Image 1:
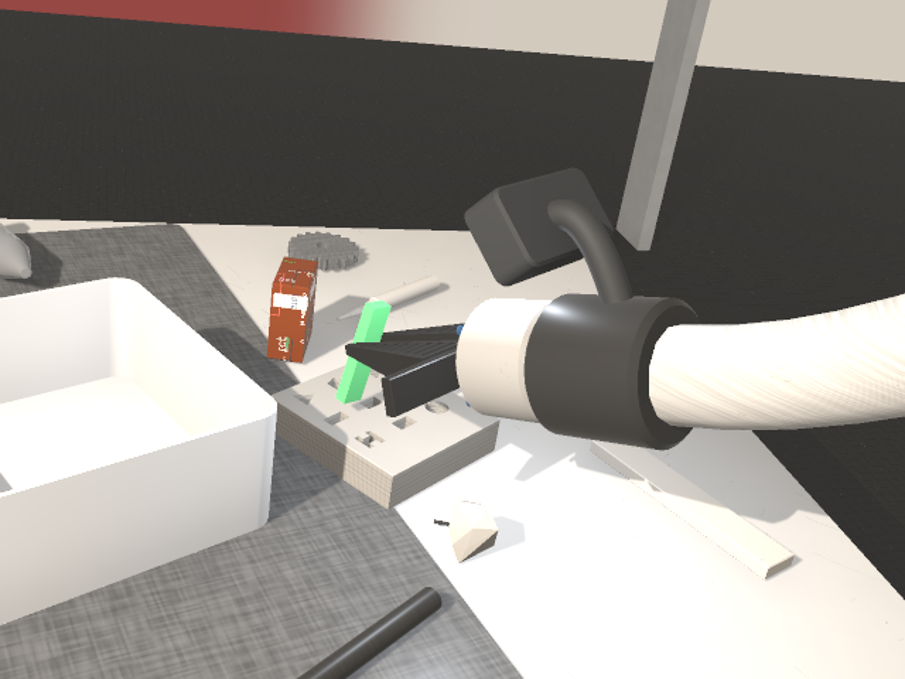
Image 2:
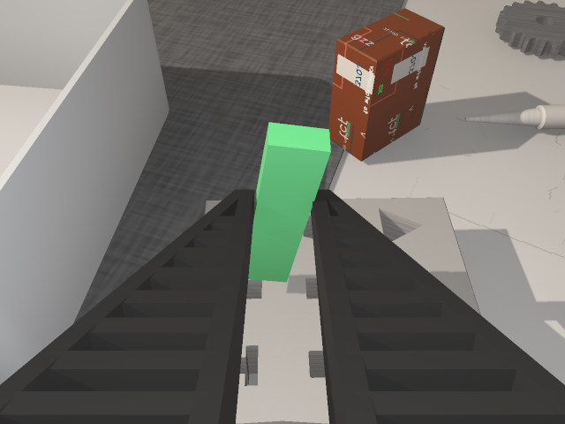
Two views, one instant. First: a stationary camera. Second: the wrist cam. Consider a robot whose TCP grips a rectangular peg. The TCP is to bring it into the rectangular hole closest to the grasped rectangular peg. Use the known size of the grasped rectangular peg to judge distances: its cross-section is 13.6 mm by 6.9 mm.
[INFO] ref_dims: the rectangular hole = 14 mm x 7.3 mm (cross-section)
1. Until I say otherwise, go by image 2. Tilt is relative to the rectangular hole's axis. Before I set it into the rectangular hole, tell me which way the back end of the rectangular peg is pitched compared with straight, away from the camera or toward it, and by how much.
Toward the camera by 6°
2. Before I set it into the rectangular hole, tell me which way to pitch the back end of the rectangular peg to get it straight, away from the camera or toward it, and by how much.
Away from the camera by 6°
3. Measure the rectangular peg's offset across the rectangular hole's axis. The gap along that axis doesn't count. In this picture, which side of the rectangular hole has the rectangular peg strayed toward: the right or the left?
It has strayed toward the right.
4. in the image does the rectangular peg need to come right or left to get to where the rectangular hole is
left
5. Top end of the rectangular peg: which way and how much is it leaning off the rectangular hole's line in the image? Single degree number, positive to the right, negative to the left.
8°
